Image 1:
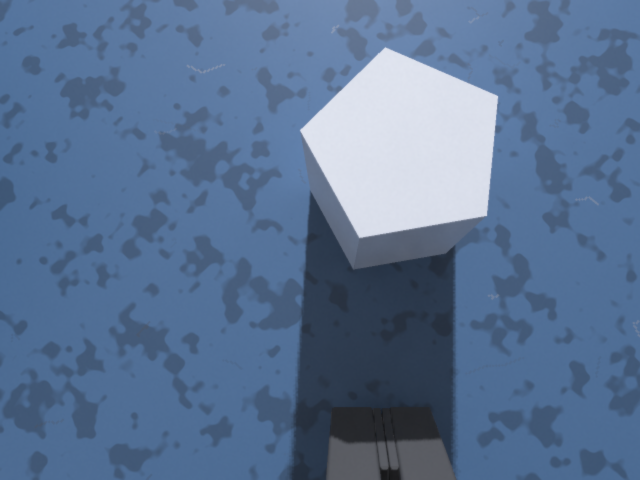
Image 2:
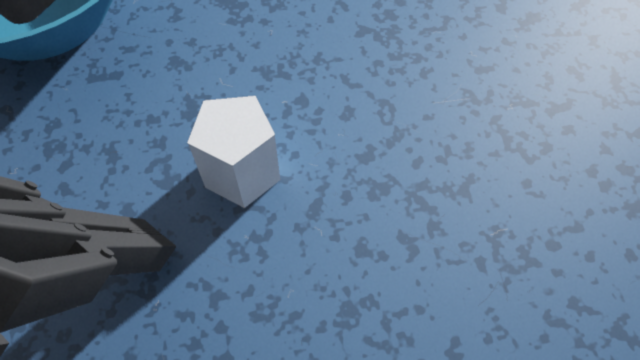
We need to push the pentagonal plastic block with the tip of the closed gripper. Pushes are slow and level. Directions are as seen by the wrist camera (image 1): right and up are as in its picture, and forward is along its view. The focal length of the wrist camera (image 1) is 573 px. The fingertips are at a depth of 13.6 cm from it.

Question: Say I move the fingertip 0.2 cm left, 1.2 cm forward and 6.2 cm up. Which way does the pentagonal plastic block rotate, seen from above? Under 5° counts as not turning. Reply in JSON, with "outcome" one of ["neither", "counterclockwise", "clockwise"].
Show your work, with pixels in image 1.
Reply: The push goes from [380, 434] to [366, 178].
In image 1, it goes mostly up.
The center of mass is at [394, 176]. Projected to the push's height, it's at [389, 193].
The push's line passes left of the center of mass.
Pushing up, left of the center of mass, turns it clockwise.
Answer: {"outcome": "clockwise"}
